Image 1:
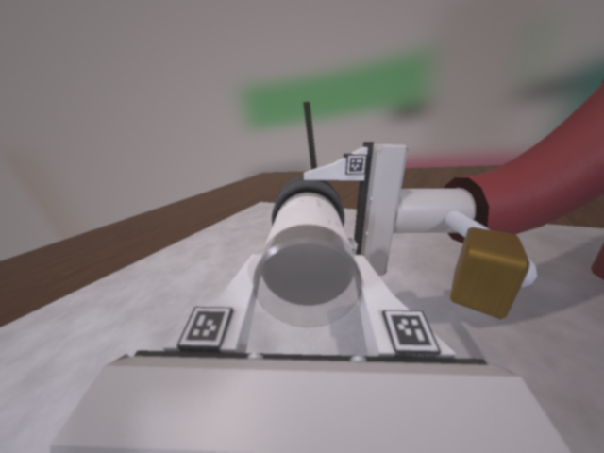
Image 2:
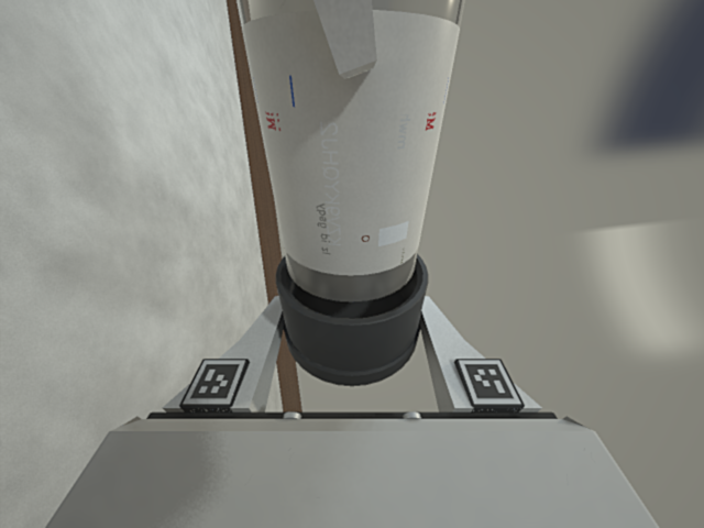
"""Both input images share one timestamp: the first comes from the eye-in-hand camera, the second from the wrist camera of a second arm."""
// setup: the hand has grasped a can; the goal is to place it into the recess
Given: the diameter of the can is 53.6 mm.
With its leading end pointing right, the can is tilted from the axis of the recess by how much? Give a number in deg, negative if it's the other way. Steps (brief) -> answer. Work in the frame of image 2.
Leading end at [351, 261]
50 mm back along its center line: [351, 132]
If it were straight, that would be at [350, 132]
The difference has a component of 0.3 px right
At about 3.16 px/mm, that's 0.3 / 3.16 = 0.1 mm
Its rear end leans asin(0.1 / 50) = 0° that way
Answer: 0
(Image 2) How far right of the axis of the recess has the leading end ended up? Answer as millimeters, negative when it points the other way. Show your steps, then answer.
Leading end at [351, 261], recess at [351, 265]
Gap along the axis ≈ 2.3 mm
Pushed straight in, it lands at [351, 265]
Its miss has a component of 0.9 px left
Scale that way ≈ 2.27 px/mm
Offset = 0.9 / 2.27 = 0.4 mm
Answer: -0.4
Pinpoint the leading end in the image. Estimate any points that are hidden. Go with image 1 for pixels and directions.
[307, 222]
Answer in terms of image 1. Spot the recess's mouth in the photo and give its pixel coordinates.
[308, 221]
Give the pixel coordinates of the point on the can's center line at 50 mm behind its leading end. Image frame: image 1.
[307, 249]
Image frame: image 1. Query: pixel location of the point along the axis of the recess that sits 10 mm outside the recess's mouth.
[308, 225]
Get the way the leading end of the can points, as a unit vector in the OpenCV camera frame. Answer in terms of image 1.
[0.03, -0.38, 0.93]
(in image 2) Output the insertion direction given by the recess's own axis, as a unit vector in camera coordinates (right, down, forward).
[0.00, 0.81, 0.59]
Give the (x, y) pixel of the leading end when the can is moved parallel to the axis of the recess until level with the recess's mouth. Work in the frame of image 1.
[307, 221]
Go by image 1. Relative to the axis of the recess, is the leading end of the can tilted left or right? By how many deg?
0°
